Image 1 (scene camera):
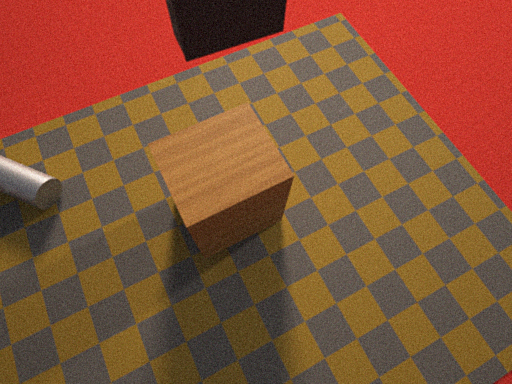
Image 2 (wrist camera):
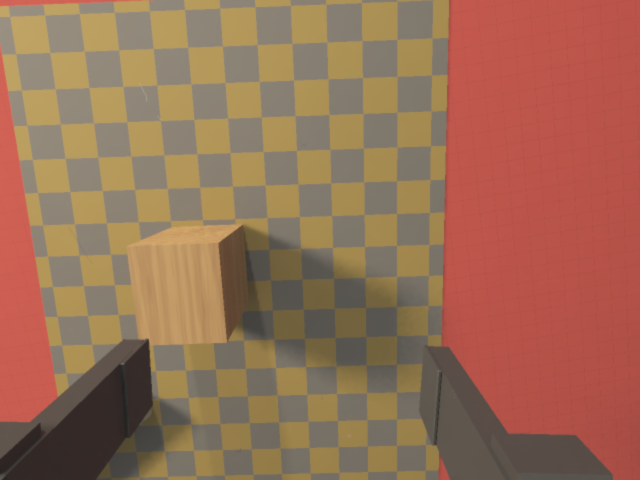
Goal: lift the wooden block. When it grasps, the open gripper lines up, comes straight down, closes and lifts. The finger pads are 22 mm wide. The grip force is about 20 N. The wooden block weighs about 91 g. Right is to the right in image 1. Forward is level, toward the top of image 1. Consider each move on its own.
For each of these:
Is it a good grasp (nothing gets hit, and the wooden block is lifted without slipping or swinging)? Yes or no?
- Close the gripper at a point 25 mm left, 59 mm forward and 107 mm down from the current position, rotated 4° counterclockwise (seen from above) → Yes
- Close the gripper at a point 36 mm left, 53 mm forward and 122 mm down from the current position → Yes
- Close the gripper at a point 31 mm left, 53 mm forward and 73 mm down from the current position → No
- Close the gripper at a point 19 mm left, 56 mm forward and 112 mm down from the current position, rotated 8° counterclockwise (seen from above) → Yes
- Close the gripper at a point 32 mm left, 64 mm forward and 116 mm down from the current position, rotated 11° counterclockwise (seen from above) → Yes
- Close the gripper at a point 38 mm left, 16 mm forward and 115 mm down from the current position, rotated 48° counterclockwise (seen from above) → No
